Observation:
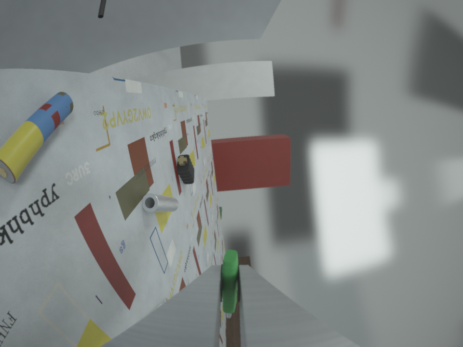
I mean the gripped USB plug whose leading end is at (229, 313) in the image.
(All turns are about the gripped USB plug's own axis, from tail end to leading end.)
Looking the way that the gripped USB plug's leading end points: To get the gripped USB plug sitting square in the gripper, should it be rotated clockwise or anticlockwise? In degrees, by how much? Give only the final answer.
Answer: Anticlockwise, 9 degrees

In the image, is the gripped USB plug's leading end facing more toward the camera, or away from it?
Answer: Away

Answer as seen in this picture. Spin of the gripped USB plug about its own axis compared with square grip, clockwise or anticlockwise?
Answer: Clockwise
